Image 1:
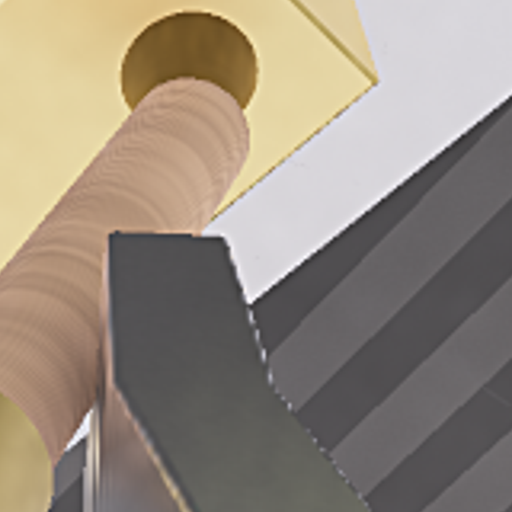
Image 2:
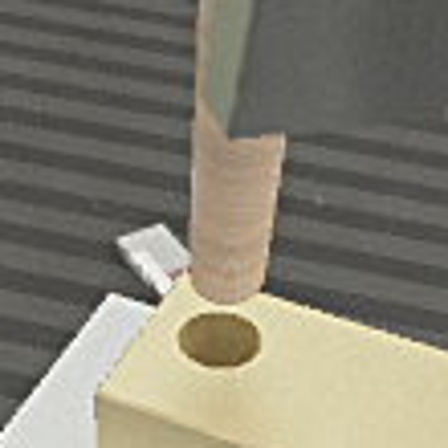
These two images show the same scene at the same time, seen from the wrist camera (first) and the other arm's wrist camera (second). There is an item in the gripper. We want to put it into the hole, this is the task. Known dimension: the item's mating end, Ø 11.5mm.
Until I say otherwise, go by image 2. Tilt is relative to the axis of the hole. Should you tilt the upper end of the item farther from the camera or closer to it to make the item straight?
farther
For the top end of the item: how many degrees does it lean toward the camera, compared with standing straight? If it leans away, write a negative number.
+18°
